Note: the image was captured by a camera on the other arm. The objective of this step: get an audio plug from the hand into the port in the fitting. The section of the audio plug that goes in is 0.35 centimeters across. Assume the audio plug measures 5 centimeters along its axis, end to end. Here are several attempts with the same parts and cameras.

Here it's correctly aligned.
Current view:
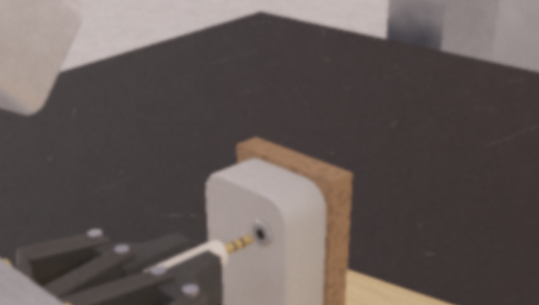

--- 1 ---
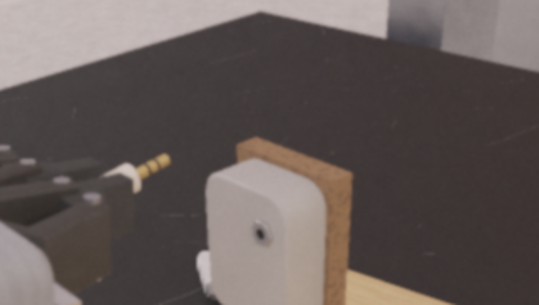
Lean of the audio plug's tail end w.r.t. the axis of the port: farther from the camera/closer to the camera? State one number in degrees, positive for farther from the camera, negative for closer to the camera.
3.4
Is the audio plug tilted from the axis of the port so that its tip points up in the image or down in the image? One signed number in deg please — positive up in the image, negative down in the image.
6.0
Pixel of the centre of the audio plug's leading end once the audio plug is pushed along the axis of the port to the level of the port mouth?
(230, 135)

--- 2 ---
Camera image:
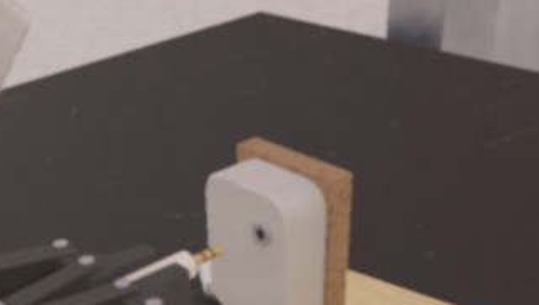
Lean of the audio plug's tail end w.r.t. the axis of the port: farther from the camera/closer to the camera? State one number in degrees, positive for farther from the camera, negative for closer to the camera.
-0.1
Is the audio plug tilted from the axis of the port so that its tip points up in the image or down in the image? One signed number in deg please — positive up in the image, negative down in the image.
0.6
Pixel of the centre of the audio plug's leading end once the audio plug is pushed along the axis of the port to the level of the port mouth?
(260, 231)

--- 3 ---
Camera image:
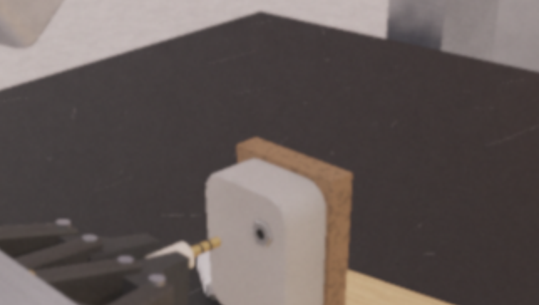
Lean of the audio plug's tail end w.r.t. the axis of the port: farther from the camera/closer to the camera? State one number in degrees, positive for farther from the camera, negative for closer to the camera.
-0.8
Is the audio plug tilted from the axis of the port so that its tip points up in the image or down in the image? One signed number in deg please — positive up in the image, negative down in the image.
-0.3
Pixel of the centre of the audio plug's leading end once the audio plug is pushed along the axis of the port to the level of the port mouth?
(254, 225)
